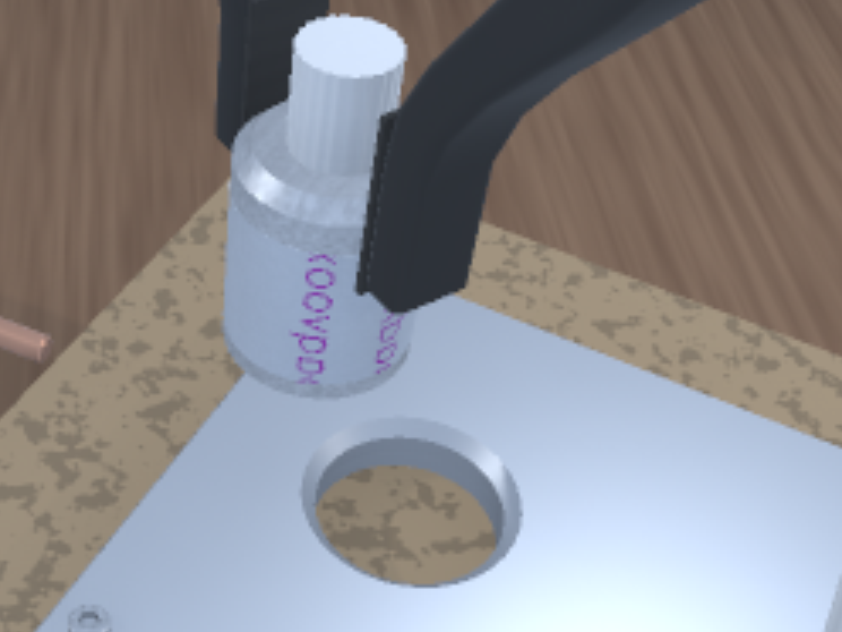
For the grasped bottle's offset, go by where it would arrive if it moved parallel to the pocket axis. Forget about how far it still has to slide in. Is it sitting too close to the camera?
No
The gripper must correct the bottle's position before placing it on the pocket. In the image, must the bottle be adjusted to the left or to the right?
To the right
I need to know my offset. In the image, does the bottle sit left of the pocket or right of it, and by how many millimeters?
Left of it, 15.1 mm
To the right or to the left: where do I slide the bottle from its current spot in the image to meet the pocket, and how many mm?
To the right, 15.1 mm
